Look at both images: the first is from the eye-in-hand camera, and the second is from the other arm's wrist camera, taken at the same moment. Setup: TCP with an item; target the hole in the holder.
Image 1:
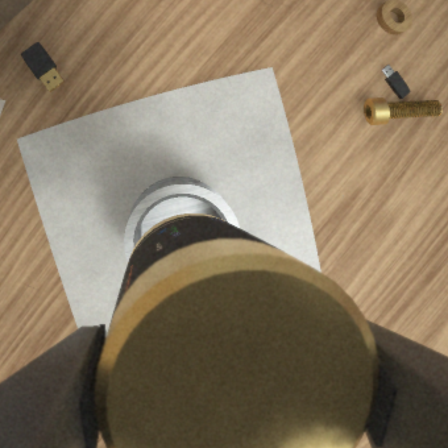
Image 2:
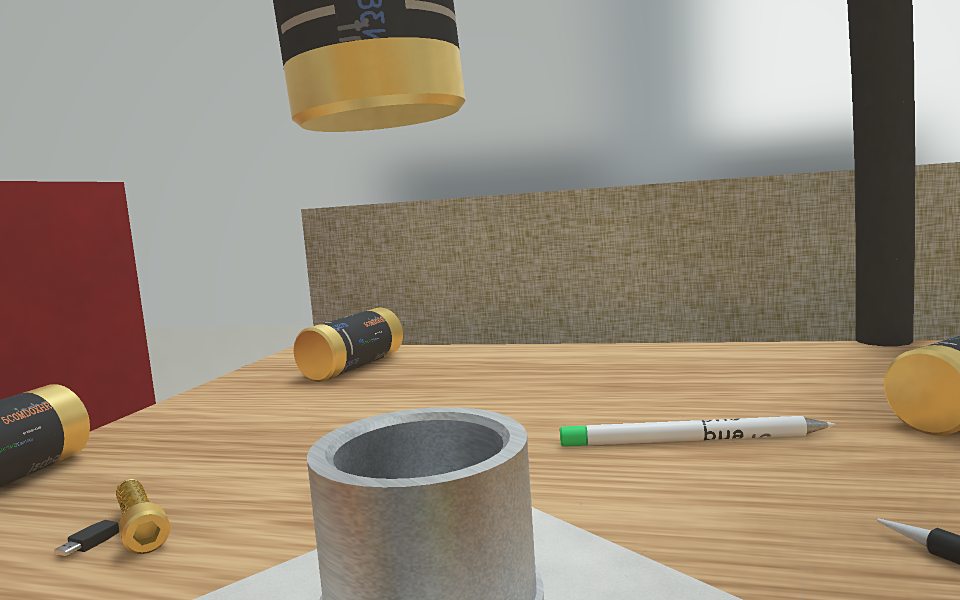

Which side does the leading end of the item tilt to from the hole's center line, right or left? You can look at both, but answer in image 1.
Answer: Left

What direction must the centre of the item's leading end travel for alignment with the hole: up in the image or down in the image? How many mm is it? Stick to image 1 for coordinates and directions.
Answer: Down, 2.6 mm

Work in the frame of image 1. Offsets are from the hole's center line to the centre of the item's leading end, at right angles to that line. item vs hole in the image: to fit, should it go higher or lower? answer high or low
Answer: low

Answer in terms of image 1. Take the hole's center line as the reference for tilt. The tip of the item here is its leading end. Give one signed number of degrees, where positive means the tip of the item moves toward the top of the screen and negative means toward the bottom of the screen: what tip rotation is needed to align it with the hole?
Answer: 3

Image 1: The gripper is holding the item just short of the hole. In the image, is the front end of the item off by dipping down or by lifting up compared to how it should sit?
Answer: down

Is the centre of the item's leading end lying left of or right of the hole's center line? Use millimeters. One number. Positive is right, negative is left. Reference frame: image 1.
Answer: +0.1

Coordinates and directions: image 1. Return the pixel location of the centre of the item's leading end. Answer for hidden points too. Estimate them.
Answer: (192, 279)

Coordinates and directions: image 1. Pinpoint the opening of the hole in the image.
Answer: (183, 243)

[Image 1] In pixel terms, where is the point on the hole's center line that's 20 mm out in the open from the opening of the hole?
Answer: (184, 249)

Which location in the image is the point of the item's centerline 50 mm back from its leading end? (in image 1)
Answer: (209, 319)

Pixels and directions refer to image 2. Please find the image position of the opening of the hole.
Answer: (418, 441)

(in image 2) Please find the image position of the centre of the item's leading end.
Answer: (381, 118)

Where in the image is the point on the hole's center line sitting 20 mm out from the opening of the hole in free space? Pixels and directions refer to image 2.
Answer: (412, 372)

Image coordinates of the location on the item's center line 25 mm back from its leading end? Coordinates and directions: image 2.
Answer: (367, 20)

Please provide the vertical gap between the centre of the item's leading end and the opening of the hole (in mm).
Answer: 89.3 mm

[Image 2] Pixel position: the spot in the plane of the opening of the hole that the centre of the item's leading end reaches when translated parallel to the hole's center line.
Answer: (409, 442)

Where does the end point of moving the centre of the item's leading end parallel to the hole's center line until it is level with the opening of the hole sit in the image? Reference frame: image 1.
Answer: (183, 238)
